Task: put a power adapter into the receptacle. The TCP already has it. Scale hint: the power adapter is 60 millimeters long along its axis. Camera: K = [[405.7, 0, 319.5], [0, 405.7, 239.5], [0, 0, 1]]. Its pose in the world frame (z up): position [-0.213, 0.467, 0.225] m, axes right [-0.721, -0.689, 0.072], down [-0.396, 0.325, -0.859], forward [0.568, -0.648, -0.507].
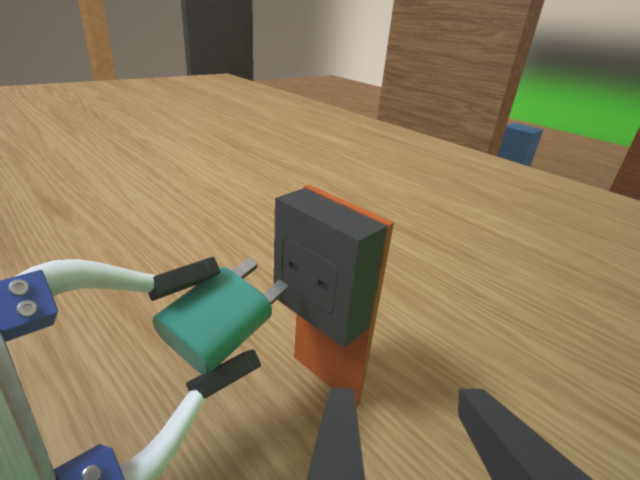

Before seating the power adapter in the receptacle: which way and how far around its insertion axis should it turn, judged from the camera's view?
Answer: counterclockwise 14°
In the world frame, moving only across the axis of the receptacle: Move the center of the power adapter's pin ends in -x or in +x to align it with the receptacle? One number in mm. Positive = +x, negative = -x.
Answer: -18.6
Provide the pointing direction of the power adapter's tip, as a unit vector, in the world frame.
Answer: [0.14, -0.98, 0.14]
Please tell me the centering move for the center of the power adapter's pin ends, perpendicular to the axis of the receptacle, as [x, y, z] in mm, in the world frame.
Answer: [-18.6, 0.0, 3.3]
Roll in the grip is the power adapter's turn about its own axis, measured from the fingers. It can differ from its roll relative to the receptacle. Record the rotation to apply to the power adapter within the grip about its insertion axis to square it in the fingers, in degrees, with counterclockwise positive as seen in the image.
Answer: -31°
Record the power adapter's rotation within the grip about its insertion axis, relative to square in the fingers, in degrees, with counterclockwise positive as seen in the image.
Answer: +31°
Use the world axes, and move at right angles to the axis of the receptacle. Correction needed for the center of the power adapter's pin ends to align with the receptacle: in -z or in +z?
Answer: +z
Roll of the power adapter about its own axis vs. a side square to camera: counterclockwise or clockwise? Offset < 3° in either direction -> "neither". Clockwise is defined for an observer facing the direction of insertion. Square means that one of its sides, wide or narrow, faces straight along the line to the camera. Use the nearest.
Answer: Counterclockwise
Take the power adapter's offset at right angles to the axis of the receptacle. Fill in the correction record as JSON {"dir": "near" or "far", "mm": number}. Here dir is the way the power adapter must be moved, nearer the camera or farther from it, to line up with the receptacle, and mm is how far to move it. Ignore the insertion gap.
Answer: {"dir": "near", "mm": 15.5}
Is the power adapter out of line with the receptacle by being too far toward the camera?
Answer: No
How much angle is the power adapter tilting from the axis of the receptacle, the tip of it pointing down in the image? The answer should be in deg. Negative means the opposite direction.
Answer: -11
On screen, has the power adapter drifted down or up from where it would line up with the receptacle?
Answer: Up
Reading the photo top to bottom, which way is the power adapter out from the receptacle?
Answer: Toward the top
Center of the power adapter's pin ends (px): (268, 273)
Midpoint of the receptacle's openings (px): (307, 275)
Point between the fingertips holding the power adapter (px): (232, 312)
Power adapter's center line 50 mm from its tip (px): (196, 331)
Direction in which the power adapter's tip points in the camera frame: [0.59, -0.49, 0.64]
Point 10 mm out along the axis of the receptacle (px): (293, 283)
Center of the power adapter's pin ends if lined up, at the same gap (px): (292, 283)
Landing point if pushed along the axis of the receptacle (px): (283, 265)
